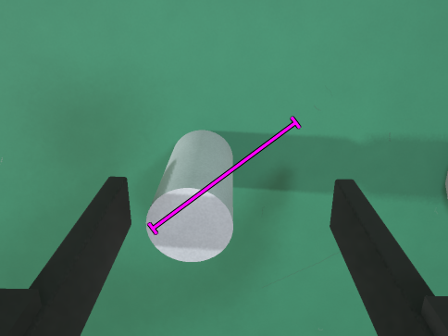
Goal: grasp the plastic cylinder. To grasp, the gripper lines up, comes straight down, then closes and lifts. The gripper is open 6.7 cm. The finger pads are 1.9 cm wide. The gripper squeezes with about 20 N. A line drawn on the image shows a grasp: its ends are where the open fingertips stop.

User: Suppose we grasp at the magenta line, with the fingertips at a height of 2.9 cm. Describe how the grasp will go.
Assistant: It's held firmly, and lifts cleanly.
